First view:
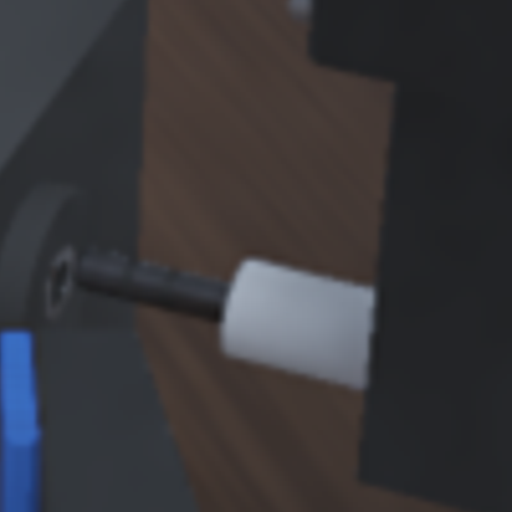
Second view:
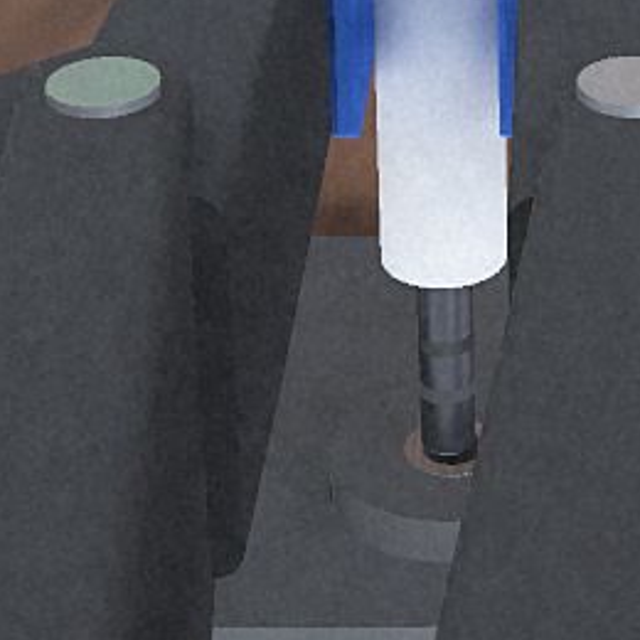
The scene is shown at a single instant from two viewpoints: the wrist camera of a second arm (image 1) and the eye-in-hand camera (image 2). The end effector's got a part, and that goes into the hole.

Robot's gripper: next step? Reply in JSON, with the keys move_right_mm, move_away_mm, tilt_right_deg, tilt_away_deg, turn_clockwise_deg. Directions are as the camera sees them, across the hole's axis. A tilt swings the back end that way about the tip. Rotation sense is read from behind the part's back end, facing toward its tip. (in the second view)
{"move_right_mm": 0.3, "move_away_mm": 2.1, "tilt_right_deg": 0, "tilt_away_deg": 0, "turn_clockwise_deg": 0}

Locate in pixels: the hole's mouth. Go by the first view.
(59, 283)

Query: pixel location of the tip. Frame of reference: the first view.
(79, 266)

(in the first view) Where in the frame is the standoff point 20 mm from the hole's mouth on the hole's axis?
(286, 341)

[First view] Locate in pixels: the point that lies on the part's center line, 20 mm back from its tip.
(308, 325)

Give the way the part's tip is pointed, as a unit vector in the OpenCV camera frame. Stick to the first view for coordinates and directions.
[-0.92, -0.26, 0.30]

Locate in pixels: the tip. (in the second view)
(448, 444)

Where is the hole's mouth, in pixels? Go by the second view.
(453, 447)

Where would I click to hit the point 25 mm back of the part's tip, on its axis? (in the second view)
(440, 97)

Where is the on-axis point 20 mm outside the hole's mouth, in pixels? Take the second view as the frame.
(447, 177)

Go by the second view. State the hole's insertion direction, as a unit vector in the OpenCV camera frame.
[-0.01, 0.93, 0.36]

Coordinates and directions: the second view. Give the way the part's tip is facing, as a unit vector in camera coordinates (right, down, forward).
[-0.01, 0.93, 0.36]

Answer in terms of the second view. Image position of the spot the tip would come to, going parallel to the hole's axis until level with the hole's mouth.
(448, 466)

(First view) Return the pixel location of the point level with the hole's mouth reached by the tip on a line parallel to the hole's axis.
(60, 262)
